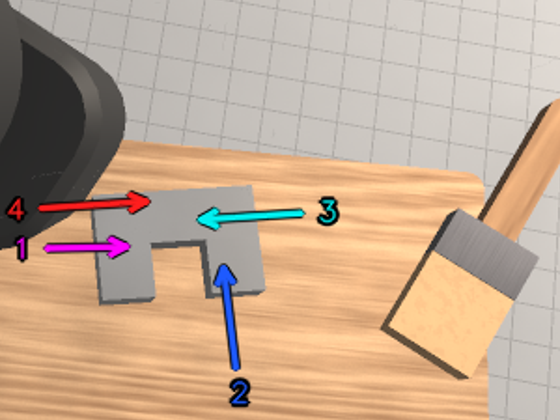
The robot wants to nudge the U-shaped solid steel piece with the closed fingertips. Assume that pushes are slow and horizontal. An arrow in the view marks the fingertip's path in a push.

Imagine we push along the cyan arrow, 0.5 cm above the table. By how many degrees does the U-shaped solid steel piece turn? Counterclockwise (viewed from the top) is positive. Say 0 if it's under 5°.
11
